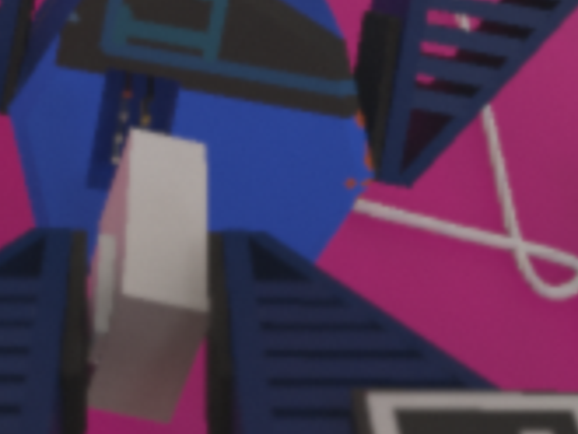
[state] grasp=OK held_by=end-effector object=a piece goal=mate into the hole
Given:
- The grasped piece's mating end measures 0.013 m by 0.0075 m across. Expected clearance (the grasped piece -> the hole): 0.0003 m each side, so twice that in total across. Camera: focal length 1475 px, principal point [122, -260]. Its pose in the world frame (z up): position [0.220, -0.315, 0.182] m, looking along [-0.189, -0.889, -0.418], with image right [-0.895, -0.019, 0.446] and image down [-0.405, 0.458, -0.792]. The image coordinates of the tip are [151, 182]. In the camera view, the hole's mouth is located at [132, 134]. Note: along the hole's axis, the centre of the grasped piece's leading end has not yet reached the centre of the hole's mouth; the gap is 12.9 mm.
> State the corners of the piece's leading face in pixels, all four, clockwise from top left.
[131, 126], [205, 142], [171, 236], [100, 220]
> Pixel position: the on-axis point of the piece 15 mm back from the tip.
[148, 301]
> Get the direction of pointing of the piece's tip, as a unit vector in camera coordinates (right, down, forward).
[0.04, -0.45, 0.89]
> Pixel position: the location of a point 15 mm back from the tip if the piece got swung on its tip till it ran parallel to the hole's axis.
[152, 246]
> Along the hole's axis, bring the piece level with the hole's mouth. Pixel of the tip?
[151, 137]
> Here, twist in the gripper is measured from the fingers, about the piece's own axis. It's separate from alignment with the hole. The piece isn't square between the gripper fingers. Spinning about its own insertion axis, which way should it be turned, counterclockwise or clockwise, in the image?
counterclockwise
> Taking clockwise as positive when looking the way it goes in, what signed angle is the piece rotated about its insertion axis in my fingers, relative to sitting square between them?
15°
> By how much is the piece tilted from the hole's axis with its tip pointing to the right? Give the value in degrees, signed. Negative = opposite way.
1
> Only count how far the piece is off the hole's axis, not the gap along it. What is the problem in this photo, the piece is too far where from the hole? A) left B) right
B
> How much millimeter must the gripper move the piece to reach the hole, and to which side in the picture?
2.0 mm to the left
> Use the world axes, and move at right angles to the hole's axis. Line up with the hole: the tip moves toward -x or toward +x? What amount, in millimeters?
1.9 mm +x
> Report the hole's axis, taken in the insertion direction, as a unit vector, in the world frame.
[-0.17, -0.93, -0.34]
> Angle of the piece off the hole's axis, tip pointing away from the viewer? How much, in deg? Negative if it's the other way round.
-22
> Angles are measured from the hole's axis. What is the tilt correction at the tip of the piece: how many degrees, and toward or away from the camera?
22° away from the camera
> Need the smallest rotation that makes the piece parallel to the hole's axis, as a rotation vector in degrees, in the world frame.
[20, 0, -9]
